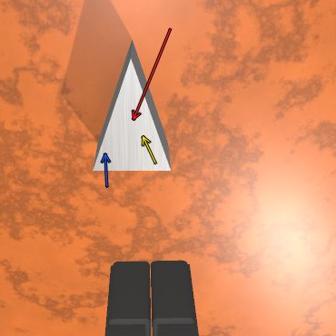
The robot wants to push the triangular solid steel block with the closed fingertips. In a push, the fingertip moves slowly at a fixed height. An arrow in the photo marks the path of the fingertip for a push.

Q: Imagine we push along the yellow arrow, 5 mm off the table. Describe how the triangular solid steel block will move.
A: It slides along with almost no turn.
